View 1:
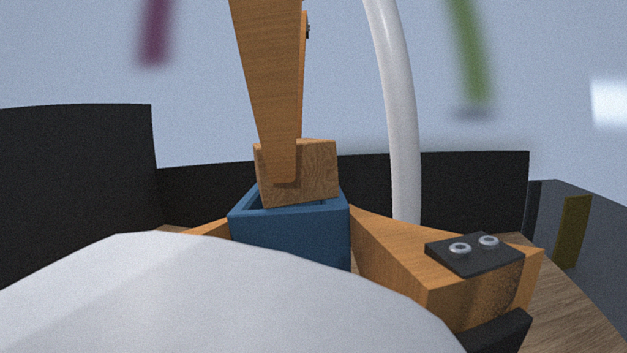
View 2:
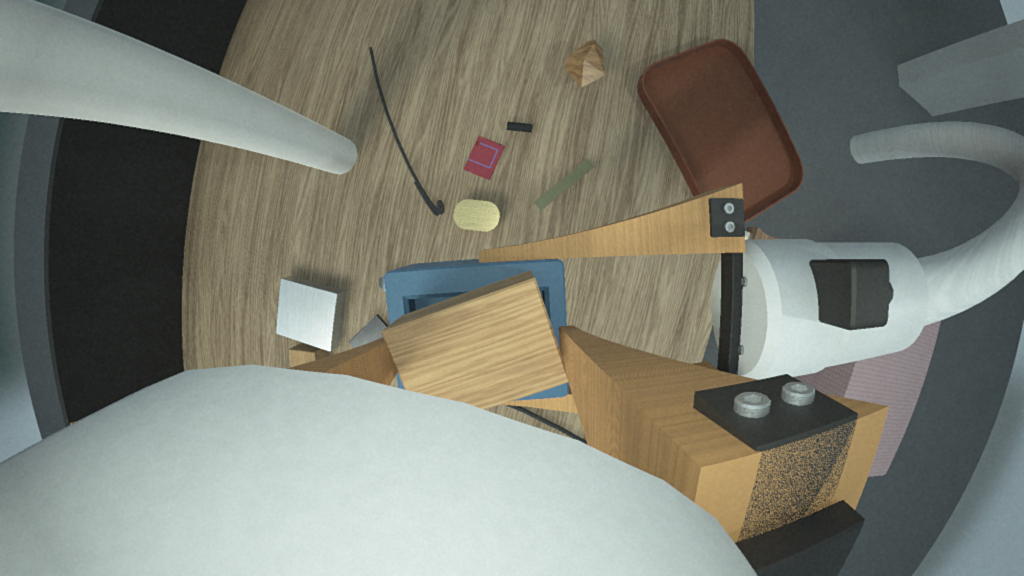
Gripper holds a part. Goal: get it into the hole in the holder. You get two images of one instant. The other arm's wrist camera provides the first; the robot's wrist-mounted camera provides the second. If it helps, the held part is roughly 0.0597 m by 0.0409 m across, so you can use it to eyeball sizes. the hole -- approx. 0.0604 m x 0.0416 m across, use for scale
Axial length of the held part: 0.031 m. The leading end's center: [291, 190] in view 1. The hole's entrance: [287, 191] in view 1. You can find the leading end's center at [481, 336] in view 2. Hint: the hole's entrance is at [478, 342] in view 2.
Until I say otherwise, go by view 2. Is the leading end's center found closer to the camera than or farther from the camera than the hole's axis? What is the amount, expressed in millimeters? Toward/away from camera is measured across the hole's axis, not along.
3 mm closer
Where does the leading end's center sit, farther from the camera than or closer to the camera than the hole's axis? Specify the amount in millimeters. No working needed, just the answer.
3 mm closer
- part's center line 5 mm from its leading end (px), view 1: [290, 183]
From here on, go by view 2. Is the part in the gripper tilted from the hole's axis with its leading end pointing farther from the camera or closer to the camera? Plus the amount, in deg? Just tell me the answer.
0.0°
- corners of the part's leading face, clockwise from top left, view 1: [258, 185], [309, 178], [337, 197], [265, 209]
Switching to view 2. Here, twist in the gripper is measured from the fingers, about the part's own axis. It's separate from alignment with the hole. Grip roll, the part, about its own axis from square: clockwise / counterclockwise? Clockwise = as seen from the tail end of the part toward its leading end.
counterclockwise
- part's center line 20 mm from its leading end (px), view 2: [477, 349]
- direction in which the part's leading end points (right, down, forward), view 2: [-0.01, -0.13, 0.99]
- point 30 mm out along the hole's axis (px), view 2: [472, 364]
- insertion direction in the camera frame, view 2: [-0.01, -0.13, 0.99]
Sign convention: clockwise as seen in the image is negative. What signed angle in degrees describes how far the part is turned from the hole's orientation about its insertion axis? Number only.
15.7
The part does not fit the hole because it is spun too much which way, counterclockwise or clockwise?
counterclockwise
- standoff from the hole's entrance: 1 mm
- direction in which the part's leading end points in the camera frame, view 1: [0.08, 0.98, 0.21]
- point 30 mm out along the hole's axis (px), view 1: [283, 145]
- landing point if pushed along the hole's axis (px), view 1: [291, 191]
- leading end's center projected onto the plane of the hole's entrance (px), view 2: [481, 336]
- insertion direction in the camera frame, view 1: [0.08, 0.98, 0.21]
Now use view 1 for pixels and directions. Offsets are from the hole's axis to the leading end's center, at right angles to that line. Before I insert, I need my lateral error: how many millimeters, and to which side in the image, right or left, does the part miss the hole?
3 mm, right
